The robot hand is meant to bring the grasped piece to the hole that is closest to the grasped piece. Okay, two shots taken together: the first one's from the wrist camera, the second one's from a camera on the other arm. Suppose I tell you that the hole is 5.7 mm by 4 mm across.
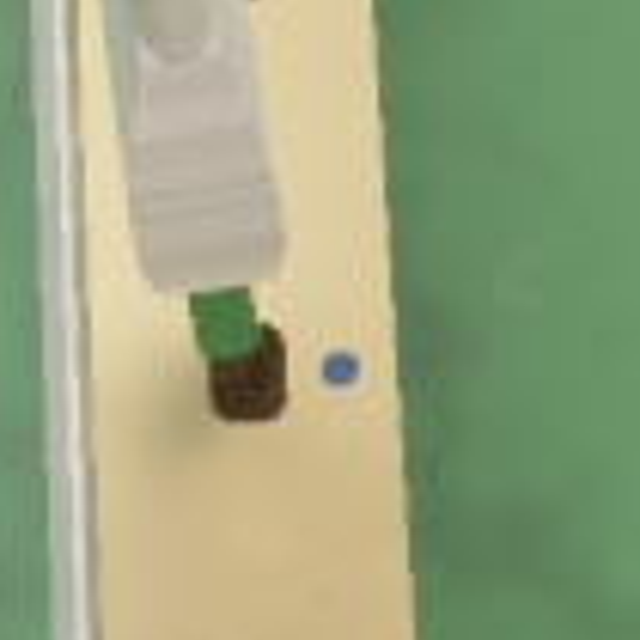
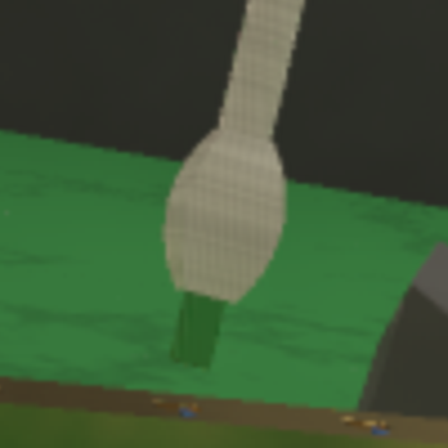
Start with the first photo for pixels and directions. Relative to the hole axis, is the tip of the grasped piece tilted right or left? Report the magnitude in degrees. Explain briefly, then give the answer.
Tip at [224, 317]
20 mm back along its center line: [189, 111]
If it were straight, that would be at [265, 157]
The difference has a component of 86.4 px left
At about 21.34 px/mm, that's 86.4 / 21.34 = 4.0 mm
Its top leans asin(4.0 / 20) = 12° that way, so its tip points right
Answer: 12 degrees right
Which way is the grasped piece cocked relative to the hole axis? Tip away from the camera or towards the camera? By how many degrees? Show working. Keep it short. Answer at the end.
Tip at [224, 317]
20 mm back along its center line: [189, 111]
If it were straight, that would be at [265, 157]
The difference has a component of 31.3 px away from the camera
At about 19.33 px/mm, that's 31.3 / 19.33 = 1.6 mm
Its top leans asin(1.6 / 20) = 5° that way, so its tip points towards the camera
Answer: 5 degrees towards
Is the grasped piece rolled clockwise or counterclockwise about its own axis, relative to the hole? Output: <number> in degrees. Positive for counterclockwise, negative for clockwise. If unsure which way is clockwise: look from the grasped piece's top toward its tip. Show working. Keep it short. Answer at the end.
Across its tip, its midline runs from [192, 323] to [255, 312]
Matched to the hole, that would run from [192, 320] to [255, 314]
So it's rolled about 5° counterclockwise
Answer: +5
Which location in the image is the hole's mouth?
[247, 371]
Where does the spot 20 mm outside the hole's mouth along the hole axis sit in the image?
[290, 221]
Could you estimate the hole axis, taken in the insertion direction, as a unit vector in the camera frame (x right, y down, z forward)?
[0.08, 0.30, 0.95]
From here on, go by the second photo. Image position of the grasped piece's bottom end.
[189, 364]
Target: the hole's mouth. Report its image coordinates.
[177, 406]
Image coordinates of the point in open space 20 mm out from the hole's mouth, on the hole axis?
[201, 247]
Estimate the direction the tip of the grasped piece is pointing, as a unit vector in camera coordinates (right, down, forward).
[-0.23, 0.97, -0.03]
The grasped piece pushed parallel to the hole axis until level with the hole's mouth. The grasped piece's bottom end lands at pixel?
[183, 404]
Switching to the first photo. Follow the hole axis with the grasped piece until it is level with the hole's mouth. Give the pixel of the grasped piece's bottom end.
[214, 353]
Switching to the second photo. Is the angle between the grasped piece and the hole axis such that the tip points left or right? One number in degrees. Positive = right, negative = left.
-5
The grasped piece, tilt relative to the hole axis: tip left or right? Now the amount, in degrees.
5 degrees left
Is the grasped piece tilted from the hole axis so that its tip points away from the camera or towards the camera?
towards
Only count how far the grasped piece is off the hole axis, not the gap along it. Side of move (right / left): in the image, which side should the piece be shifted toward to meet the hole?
Left
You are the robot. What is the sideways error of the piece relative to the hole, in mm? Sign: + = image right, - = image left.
+0.6 mm
